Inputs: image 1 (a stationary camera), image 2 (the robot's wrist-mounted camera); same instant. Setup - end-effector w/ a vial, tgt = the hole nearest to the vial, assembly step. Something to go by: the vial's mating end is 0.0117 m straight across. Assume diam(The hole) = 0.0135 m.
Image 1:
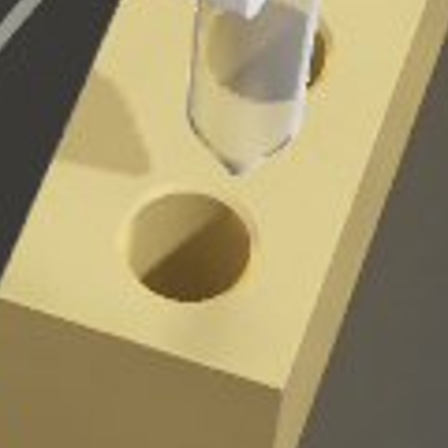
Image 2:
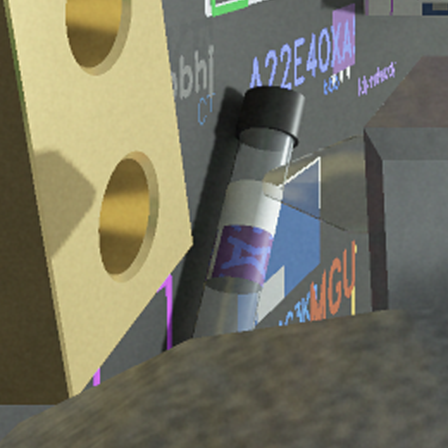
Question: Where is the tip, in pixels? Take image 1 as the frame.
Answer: (237, 163)
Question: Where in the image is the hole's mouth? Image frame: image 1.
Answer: (188, 242)
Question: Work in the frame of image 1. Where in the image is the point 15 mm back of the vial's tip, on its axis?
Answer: (246, 85)
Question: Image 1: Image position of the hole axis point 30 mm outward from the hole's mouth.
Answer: (203, 92)
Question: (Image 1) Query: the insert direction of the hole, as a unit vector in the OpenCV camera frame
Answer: [-0.04, 0.54, 0.84]
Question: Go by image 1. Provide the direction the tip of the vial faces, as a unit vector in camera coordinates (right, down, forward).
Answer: [-0.04, 0.54, 0.84]
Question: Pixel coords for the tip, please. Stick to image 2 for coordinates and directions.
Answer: (266, 183)
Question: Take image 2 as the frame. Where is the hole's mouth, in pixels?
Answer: (130, 215)
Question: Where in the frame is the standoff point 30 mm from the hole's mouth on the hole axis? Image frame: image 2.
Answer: (382, 215)
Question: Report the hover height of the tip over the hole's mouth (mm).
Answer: 15.1
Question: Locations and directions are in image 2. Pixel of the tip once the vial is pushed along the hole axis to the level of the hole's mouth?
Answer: (142, 183)
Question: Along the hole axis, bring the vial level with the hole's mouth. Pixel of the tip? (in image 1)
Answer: (228, 236)
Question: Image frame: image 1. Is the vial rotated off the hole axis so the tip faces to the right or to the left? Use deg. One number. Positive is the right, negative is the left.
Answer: 0
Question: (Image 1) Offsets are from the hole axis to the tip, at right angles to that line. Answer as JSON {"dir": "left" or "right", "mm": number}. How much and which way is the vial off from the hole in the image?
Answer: {"dir": "right", "mm": 4.2}
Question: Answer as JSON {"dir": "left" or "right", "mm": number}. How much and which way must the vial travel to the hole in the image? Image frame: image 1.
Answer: {"dir": "left", "mm": 4.2}
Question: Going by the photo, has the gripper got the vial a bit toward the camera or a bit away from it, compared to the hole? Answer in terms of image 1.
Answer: A bit away from the camera, 1.3 mm.
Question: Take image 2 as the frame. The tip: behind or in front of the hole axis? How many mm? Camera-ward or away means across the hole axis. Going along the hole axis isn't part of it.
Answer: 2.2 mm behind
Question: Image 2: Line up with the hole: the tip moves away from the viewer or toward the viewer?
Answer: Toward
